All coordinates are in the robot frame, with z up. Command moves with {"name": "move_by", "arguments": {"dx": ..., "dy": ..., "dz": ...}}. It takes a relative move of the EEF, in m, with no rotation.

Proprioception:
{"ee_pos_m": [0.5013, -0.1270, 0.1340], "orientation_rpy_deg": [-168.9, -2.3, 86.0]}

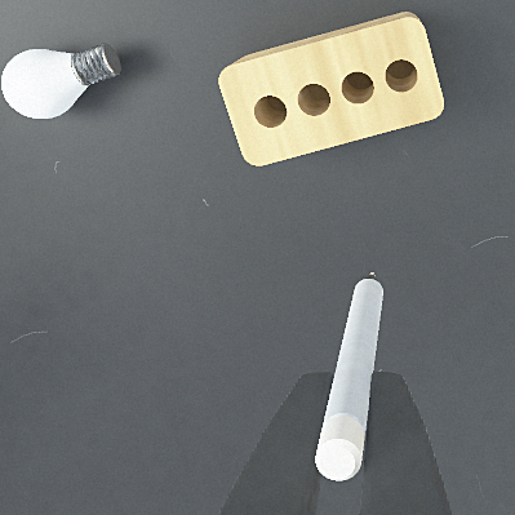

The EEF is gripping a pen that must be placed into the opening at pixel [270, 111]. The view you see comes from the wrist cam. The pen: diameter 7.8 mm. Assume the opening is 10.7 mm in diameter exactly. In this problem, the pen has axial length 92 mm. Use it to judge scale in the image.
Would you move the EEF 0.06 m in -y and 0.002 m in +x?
{"name": "move_by", "arguments": {"dx": 0.0020, "dy": -0.0600, "dz": 0.0000}}
